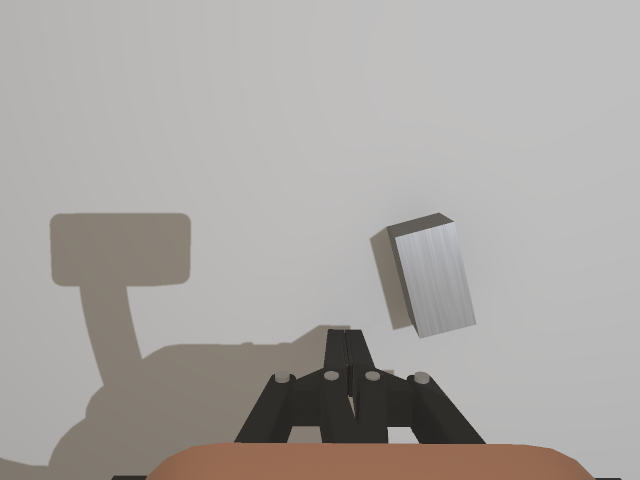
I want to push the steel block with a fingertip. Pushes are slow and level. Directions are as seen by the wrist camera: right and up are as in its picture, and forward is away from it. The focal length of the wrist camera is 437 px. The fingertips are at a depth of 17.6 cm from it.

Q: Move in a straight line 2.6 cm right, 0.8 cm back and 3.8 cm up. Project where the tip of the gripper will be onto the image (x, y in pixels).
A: (412, 250)

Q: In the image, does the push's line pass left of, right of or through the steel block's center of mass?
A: Left of it

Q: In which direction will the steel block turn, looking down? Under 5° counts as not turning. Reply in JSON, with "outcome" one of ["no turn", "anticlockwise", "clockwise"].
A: {"outcome": "clockwise"}
